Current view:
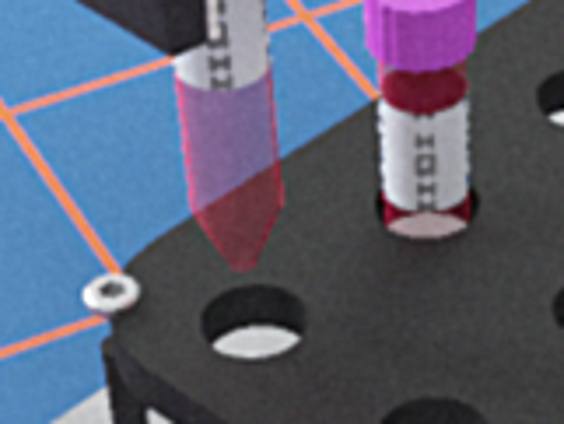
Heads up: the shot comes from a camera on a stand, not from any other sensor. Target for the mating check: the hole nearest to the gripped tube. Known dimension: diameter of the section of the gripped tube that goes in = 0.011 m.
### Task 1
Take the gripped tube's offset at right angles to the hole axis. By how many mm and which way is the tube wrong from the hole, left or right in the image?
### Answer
0.7 mm left
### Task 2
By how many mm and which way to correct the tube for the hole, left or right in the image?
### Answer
0.7 mm right
